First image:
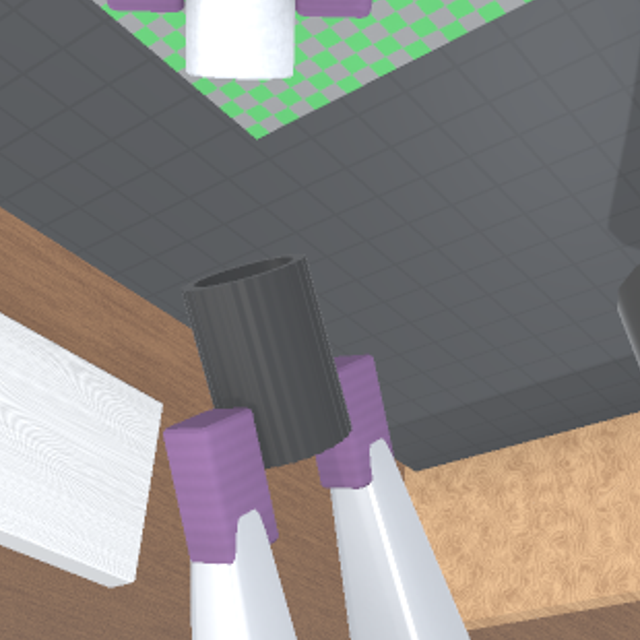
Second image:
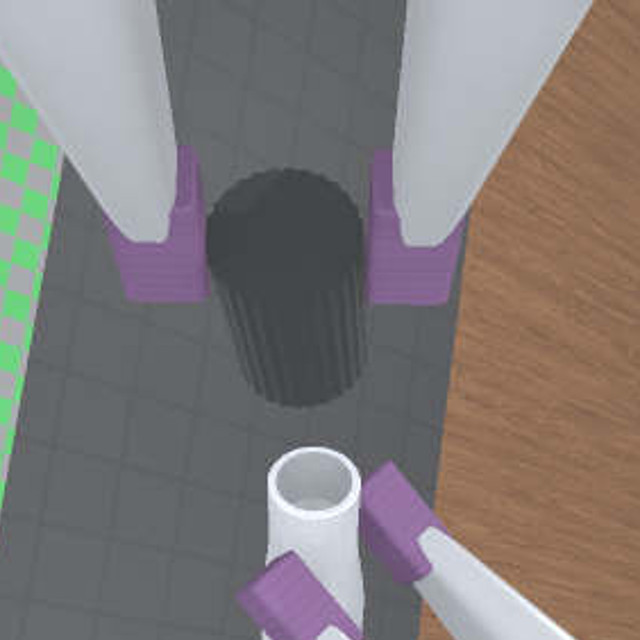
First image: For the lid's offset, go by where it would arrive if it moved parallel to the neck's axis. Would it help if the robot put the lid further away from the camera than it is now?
No

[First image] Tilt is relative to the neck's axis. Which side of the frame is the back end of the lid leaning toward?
Right

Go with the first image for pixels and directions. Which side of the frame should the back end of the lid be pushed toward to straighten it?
Left

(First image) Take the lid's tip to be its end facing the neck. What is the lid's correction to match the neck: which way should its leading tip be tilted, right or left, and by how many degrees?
Right, 16 degrees

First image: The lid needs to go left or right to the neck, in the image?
Left

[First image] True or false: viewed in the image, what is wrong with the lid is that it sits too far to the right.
True

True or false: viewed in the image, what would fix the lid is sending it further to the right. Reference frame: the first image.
False

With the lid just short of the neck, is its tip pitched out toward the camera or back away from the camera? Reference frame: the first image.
Back away from the camera
